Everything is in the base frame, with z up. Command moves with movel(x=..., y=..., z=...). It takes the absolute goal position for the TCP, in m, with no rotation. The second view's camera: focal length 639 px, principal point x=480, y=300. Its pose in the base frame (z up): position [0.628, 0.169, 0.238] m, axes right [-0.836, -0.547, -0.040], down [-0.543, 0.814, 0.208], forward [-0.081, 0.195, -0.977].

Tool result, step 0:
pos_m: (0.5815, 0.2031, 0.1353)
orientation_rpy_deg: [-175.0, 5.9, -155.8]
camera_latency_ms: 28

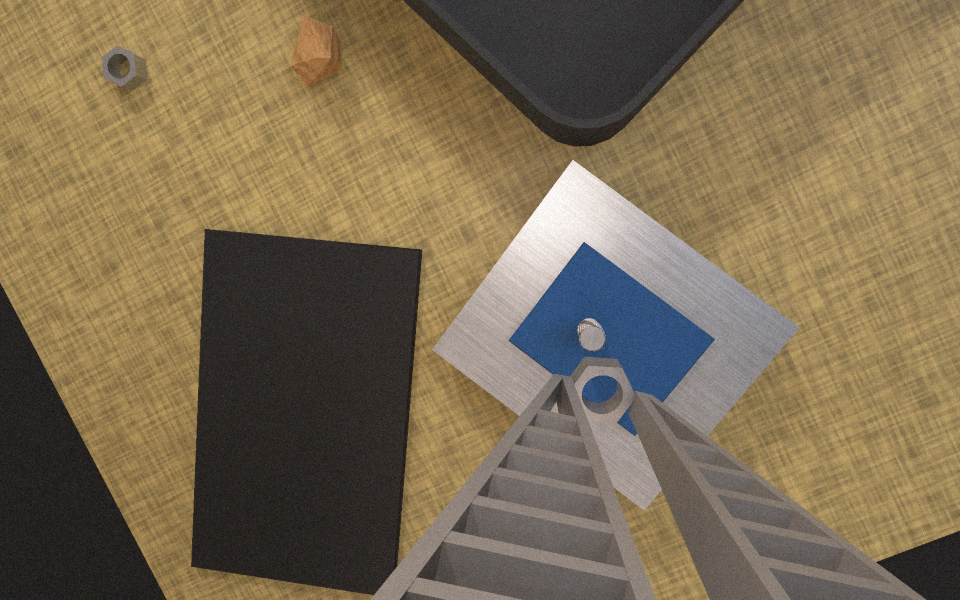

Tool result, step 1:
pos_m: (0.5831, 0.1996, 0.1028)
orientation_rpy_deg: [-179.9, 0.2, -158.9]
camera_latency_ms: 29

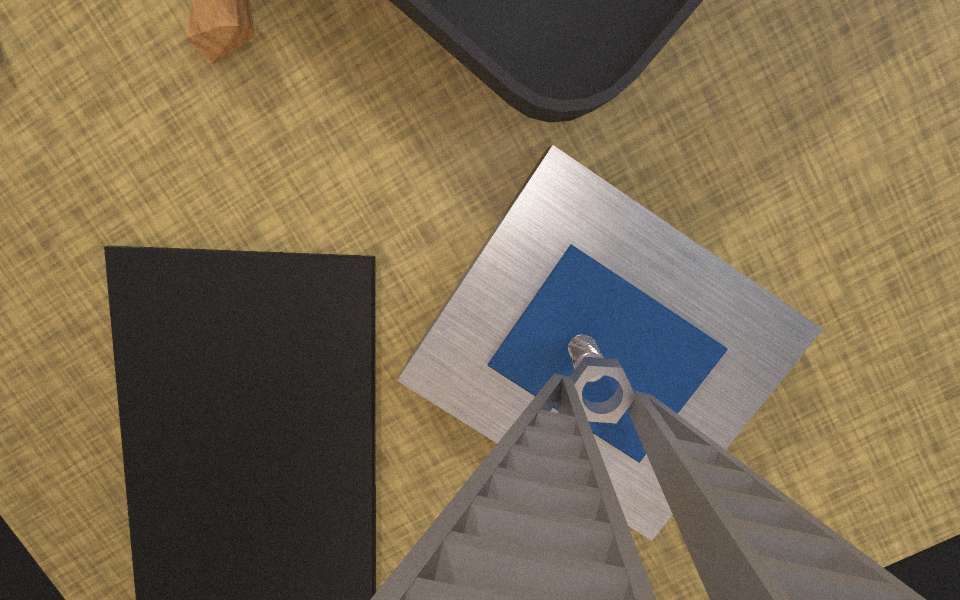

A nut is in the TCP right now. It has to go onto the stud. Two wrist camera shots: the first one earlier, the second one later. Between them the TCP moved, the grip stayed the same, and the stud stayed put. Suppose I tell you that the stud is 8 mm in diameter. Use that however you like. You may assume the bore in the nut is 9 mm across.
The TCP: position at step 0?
(0.5815, 0.2031, 0.1353)

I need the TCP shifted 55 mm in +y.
movel(x=0.5831, y=0.2546, z=0.1028)
